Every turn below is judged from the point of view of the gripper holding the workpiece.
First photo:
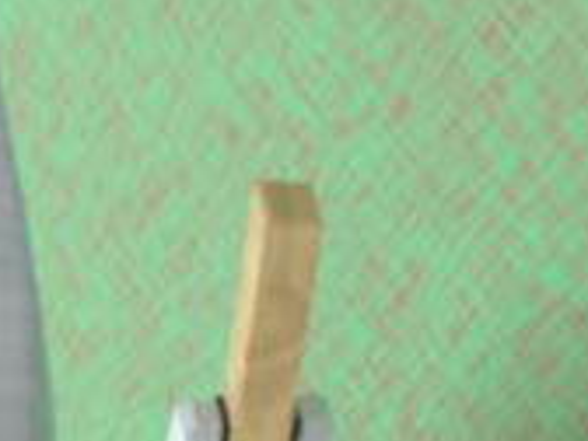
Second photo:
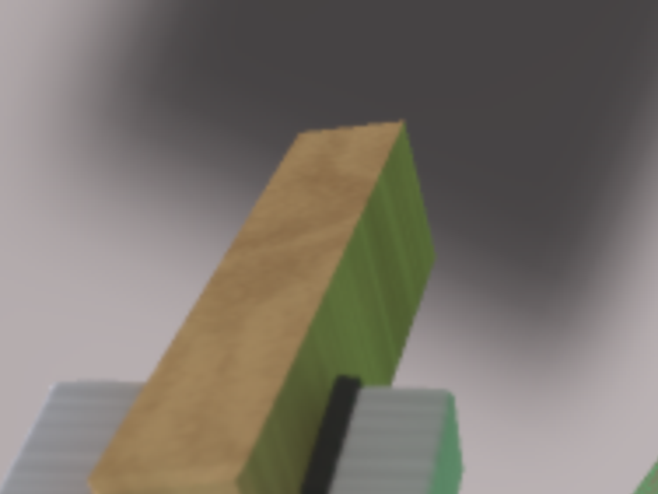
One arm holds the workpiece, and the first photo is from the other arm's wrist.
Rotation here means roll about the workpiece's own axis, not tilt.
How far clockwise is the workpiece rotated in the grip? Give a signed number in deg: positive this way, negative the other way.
-8
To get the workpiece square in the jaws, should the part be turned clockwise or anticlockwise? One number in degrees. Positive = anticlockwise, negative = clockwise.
-8
